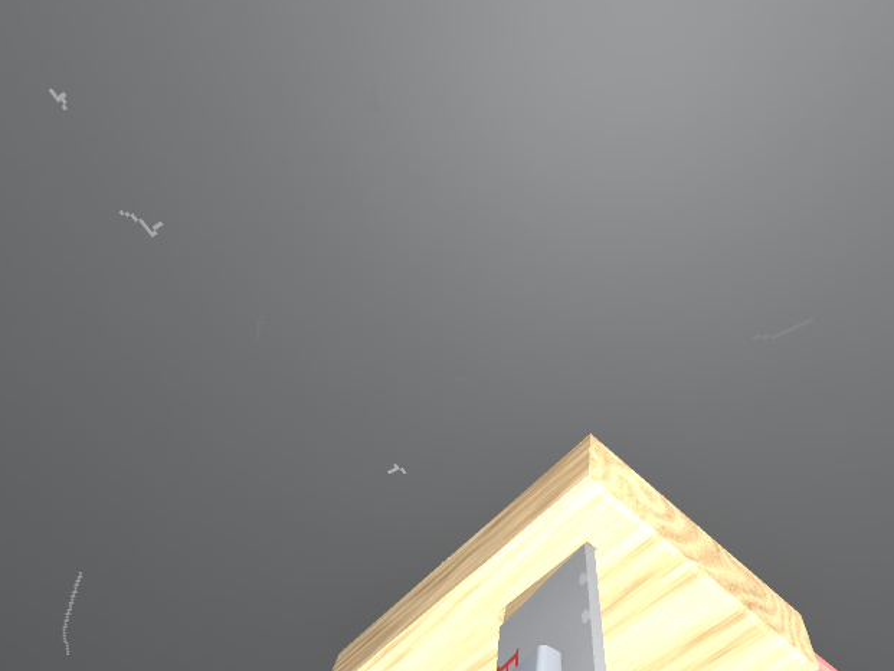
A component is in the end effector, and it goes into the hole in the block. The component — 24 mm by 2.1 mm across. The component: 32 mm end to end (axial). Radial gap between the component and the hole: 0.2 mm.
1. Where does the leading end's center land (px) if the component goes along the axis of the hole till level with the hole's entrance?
[546, 580]
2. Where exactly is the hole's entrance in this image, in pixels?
[543, 583]
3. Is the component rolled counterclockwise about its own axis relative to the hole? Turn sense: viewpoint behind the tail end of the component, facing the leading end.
yes
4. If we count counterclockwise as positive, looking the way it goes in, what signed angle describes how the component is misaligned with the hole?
5°
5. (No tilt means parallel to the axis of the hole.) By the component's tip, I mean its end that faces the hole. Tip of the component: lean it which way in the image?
Right
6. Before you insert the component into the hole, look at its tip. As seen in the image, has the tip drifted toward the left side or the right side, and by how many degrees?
The left side, 5 degrees
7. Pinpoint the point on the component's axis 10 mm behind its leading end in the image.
[545, 634]
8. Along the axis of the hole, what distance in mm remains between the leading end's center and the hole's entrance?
2.1 mm
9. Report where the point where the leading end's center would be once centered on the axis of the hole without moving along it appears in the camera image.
[542, 591]
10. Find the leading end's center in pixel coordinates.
[545, 588]
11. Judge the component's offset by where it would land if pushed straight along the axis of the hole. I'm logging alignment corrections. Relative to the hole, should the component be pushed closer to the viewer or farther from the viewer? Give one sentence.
It should be pushed farther from the viewer.
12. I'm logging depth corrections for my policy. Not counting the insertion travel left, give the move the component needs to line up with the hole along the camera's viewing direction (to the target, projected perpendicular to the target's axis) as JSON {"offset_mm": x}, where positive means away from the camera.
{"offset_mm": 0.8}
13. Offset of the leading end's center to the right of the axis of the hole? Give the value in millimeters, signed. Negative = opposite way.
+0.4
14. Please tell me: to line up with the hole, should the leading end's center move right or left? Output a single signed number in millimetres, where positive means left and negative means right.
+0.4
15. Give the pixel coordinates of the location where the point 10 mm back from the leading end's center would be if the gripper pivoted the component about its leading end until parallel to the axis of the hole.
[540, 632]
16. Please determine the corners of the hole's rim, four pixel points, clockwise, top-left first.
[492, 615], [587, 540], [597, 549], [502, 623]
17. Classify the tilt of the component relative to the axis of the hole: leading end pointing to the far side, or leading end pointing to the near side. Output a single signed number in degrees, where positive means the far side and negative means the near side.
-2
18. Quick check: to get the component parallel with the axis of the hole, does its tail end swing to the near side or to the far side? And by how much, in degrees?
2° to the near side
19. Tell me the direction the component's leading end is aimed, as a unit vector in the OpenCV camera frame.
[0.00, -0.47, 0.88]
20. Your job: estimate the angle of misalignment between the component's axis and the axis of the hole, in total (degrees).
5
